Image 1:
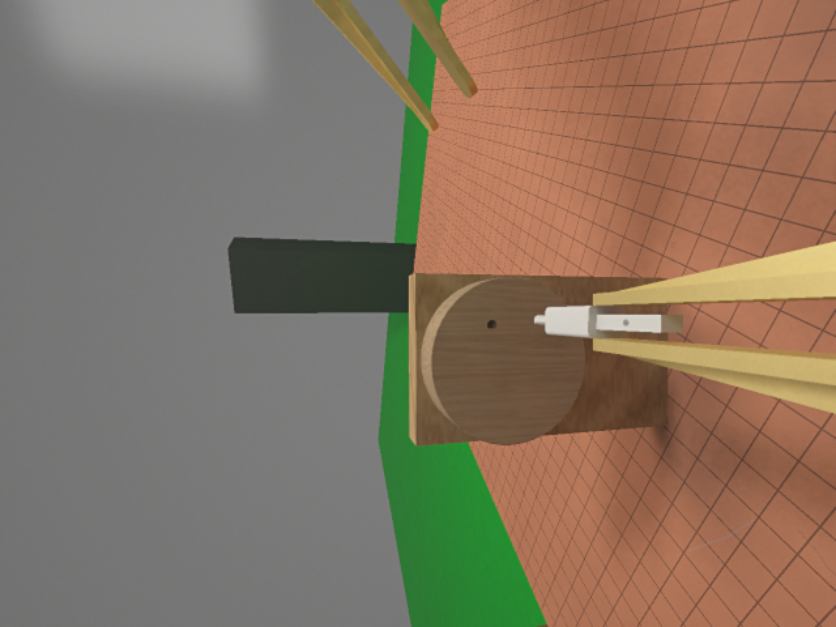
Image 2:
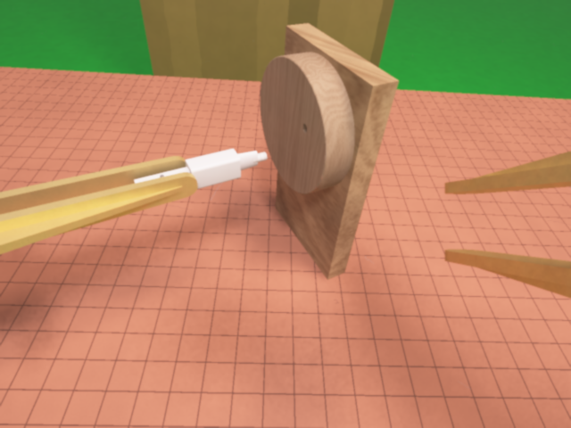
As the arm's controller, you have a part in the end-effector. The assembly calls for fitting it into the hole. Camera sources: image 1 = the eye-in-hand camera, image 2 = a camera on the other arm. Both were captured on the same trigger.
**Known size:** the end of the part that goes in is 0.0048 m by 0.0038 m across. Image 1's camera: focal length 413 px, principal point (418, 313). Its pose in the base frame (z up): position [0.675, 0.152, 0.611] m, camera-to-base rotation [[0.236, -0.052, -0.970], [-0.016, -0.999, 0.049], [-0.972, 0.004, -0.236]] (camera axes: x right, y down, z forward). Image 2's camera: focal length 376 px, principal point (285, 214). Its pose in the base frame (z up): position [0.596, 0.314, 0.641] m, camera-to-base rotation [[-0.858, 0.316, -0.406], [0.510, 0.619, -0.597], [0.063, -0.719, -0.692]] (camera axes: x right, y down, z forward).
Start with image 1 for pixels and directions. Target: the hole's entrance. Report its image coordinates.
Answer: (491, 325)

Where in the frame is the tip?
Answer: (538, 320)

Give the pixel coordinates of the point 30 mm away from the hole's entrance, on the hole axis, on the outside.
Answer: (520, 326)

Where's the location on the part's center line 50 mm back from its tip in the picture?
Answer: (616, 322)

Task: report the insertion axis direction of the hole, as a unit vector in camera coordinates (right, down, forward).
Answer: [-0.24, 0.00, 0.97]

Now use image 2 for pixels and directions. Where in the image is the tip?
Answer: (265, 156)

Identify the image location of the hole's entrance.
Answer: (304, 128)

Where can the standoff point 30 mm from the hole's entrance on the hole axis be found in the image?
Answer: (258, 138)

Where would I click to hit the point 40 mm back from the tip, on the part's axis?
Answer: (198, 172)

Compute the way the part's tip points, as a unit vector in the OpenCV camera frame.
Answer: [0.88, -0.29, 0.38]

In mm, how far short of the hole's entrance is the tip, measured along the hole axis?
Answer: 26.7 mm

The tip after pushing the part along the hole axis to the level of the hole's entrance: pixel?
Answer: (305, 145)

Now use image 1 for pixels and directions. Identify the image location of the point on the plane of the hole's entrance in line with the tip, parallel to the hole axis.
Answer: (511, 319)

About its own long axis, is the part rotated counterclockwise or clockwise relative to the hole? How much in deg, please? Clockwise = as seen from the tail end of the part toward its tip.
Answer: Hard to tell from this view: probably between 16° clockwise and 18° counterclockwise. I'd look again from closer, or from another side.

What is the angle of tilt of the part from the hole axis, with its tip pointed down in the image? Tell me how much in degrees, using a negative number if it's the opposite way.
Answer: 0

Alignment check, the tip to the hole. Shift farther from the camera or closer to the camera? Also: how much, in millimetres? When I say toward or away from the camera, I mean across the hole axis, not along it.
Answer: Closer, 10.7 mm

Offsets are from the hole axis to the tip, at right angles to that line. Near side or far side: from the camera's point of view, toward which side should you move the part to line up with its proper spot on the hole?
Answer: Near side

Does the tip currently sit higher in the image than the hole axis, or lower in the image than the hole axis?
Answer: Higher

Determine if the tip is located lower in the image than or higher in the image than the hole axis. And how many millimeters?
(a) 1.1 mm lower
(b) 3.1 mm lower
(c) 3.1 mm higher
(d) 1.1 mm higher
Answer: c

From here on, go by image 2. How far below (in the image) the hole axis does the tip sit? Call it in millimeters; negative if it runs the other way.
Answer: 10.2

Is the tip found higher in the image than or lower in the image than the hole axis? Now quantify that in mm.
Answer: Lower, 10.2 mm
